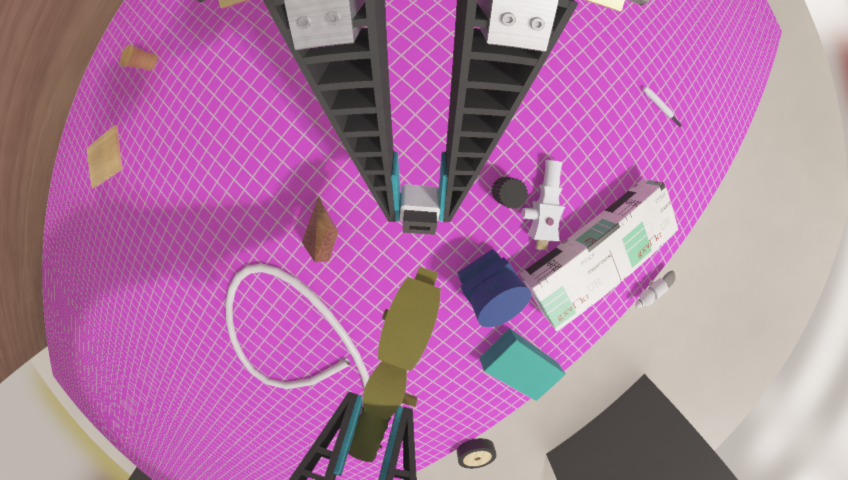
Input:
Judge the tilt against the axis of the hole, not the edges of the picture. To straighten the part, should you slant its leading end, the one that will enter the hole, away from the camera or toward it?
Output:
away
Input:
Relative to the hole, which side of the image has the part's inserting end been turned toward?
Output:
Right
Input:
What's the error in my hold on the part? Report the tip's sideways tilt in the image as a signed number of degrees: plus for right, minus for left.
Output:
21°
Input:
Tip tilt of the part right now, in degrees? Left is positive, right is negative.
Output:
-21°
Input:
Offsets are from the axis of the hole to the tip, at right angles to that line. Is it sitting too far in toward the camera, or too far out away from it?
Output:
Too far in toward the camera
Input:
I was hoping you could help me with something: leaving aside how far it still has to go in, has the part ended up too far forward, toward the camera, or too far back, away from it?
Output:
forward
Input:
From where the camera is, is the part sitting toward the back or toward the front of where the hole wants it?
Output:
front
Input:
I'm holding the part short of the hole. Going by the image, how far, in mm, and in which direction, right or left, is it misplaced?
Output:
3.4 mm, right
